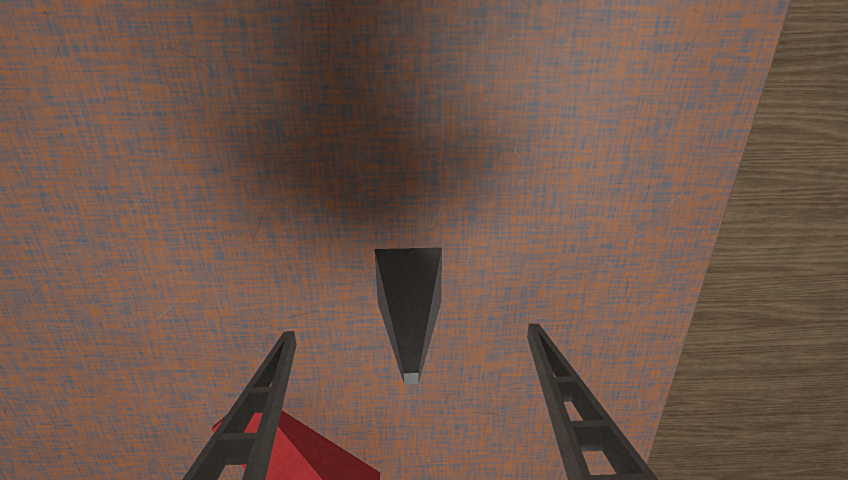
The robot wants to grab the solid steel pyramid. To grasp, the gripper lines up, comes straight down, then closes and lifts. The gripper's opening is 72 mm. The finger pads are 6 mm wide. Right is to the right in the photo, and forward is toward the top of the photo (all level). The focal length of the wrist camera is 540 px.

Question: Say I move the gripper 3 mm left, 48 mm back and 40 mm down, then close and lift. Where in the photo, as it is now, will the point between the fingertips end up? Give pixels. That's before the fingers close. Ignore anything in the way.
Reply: (404, 361)

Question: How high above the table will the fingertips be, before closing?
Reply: 69 mm

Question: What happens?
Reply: It's held firmly, and lifts cleanly.

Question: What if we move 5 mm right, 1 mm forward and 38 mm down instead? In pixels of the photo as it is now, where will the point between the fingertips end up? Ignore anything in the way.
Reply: (422, 263)

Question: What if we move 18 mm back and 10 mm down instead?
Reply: (412, 355)

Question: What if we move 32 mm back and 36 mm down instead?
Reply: (410, 338)

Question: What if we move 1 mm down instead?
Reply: (412, 332)
